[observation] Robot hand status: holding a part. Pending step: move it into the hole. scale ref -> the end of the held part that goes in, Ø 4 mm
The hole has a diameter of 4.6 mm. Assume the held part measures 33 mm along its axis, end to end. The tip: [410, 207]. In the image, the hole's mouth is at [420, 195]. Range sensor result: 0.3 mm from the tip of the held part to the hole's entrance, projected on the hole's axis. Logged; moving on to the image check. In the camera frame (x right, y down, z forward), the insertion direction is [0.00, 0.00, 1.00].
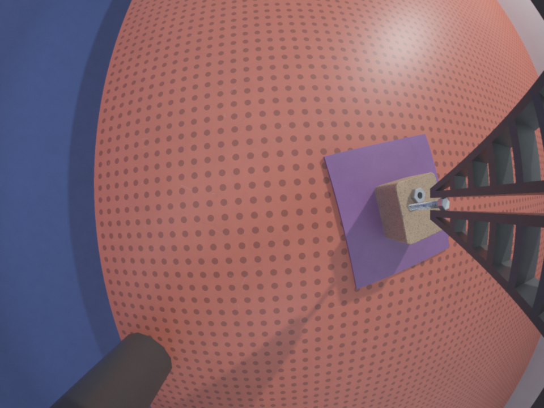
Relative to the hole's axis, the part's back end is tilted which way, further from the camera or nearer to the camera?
further
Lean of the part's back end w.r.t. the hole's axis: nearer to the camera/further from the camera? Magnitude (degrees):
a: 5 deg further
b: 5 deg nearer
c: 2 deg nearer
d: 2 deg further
d
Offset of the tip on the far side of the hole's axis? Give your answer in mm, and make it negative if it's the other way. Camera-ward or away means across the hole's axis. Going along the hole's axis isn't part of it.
-8.6
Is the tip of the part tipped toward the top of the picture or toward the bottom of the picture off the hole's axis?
down
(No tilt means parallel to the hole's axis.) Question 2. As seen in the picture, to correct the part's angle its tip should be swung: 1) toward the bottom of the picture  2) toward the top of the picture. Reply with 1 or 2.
2
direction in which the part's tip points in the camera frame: [-0.04, 0.07, 1.00]
